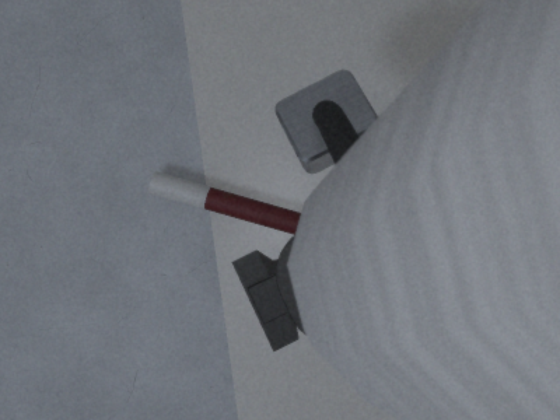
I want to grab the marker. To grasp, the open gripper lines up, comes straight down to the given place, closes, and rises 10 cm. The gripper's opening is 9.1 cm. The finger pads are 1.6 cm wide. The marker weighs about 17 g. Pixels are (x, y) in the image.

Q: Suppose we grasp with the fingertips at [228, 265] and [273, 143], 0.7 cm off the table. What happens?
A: It's held firmly, and lifts cleanly.
